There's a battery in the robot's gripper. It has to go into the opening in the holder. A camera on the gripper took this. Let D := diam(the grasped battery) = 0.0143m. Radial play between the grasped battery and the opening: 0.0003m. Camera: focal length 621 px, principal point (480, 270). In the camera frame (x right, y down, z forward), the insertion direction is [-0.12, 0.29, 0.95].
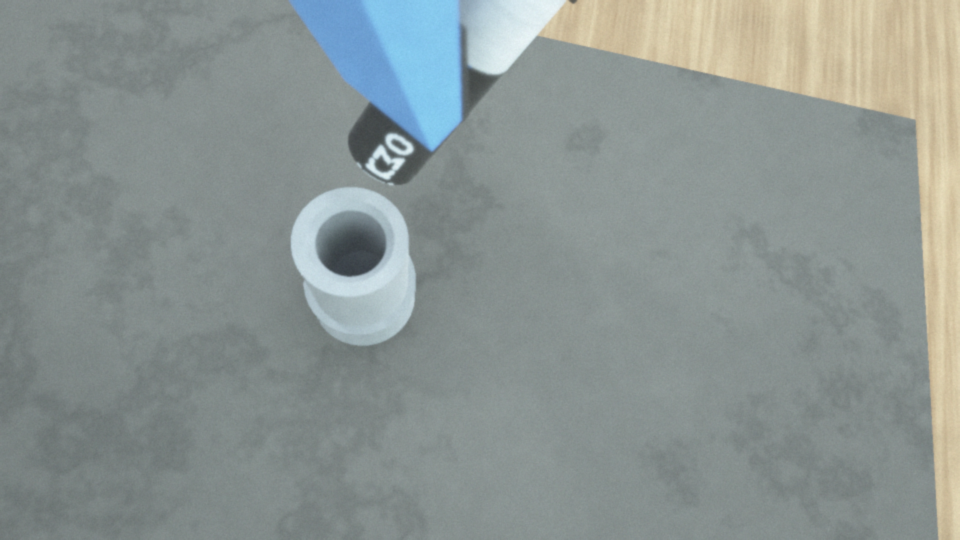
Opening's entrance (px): (350, 240)
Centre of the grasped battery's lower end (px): (382, 153)
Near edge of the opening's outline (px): (355, 274)
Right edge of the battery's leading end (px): (416, 161)
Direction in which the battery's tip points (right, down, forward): [-0.56, 0.47, 0.68]
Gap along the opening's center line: 20 mm
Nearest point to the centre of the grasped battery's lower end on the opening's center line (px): (341, 203)
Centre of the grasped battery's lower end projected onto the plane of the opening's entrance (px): (385, 196)
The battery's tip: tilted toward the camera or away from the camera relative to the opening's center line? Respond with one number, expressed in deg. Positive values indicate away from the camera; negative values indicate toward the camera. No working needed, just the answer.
-10.4
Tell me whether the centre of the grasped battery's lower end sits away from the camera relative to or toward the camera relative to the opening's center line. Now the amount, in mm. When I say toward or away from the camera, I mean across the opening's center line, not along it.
Away, 9 mm
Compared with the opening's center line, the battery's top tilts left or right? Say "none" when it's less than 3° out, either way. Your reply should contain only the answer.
Right
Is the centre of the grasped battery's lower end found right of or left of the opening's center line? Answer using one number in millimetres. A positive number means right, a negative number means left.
9
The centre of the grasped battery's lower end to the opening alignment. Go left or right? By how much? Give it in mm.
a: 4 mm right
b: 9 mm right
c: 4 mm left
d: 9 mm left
d
